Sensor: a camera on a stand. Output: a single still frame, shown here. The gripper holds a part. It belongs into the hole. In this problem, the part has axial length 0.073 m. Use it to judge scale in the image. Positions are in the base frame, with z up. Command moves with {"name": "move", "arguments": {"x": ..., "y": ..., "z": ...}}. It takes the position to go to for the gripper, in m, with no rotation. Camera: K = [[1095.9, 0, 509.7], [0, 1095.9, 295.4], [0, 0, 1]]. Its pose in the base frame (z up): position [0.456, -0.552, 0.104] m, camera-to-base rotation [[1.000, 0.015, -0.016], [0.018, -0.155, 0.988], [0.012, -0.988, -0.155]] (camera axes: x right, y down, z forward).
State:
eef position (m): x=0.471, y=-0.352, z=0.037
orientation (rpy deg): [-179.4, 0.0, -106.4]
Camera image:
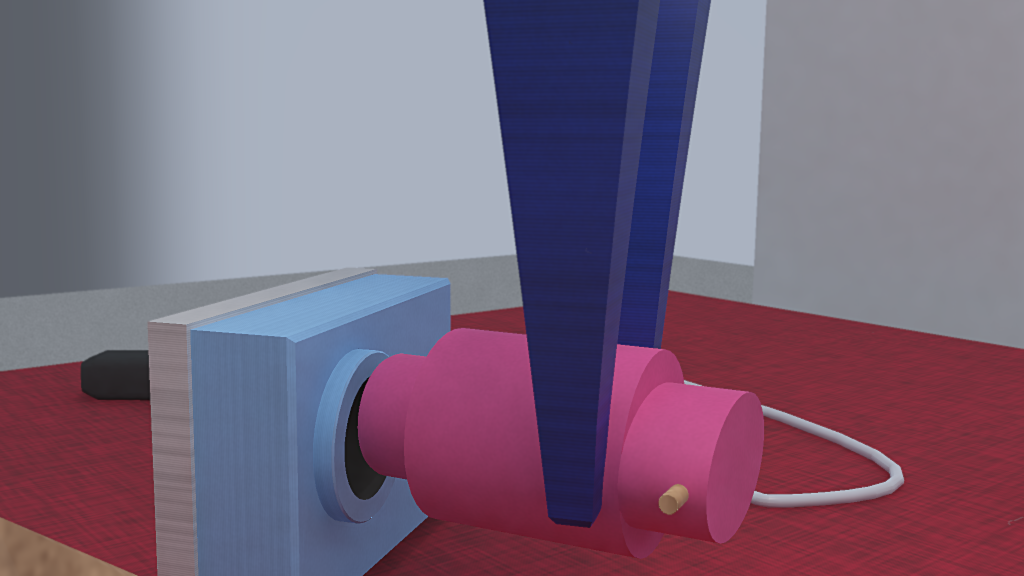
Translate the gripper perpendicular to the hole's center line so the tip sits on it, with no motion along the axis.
{"name": "move", "arguments": {"x": 0.471, "y": -0.352, "z": 0.032}}
